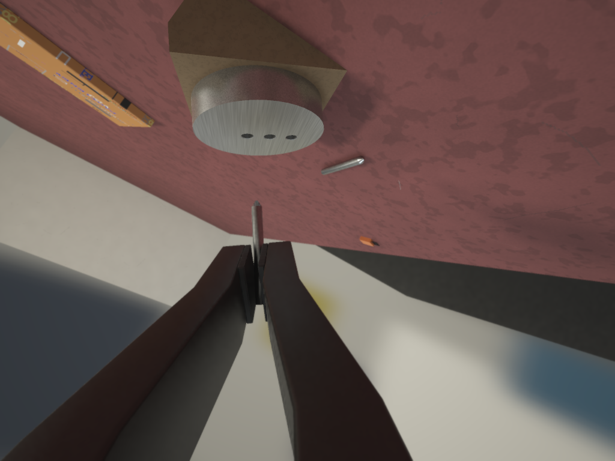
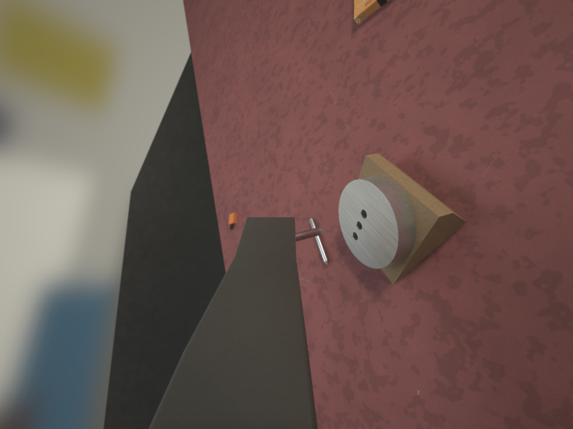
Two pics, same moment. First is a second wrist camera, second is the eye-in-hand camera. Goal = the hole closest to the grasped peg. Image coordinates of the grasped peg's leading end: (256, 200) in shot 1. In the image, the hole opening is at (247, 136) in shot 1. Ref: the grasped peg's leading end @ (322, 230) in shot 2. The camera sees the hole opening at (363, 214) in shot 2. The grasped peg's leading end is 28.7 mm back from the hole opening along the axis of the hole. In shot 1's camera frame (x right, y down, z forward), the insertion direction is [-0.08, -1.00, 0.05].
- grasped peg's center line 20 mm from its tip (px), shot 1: (258, 248)
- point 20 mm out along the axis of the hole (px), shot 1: (250, 181)
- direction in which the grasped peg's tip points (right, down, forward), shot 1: [-0.06, -0.99, 0.09]
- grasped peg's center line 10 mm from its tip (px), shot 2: (306, 234)
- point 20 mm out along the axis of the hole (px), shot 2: (334, 221)
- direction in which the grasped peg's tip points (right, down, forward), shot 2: [0.91, -0.20, 0.37]
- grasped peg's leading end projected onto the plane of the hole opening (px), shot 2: (365, 219)
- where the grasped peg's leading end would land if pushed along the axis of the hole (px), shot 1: (251, 134)

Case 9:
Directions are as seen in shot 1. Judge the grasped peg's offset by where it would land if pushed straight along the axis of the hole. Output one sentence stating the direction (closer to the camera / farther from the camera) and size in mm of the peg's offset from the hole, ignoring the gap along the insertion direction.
The peg is 2.5 mm closer to the camera.

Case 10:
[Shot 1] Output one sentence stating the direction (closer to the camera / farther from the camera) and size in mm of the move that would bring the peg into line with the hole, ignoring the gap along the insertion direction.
Move it 2.5 mm farther from the camera.

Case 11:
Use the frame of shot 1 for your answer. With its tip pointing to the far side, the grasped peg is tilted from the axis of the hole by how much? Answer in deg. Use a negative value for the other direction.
2

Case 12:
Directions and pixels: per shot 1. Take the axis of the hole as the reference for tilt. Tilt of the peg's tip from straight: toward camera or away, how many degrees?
Away, 2°
